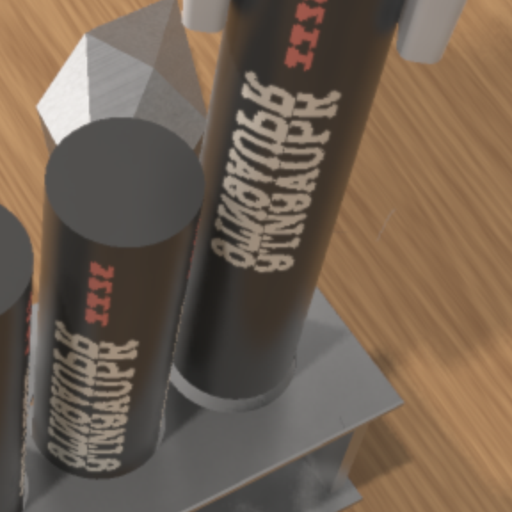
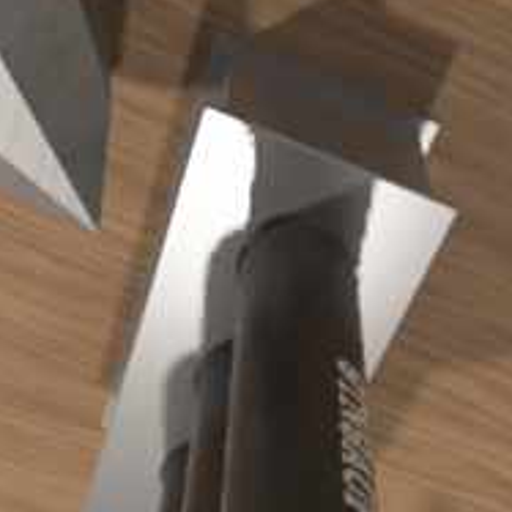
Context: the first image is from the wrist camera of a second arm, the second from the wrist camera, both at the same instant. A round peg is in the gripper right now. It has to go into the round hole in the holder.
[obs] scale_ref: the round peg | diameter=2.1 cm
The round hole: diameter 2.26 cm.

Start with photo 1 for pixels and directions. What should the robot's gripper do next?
It's lined up and straight, so push it straight in.
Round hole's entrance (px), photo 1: [228, 353]
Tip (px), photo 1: [231, 344]
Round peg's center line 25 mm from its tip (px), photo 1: [251, 261]
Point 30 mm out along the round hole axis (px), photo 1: [253, 254]
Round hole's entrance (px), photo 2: [299, 273]
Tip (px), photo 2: [298, 280]
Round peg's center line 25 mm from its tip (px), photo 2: [298, 358]
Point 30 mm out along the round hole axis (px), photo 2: [299, 366]
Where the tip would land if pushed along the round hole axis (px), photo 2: [298, 272]
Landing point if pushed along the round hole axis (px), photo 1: [228, 352]
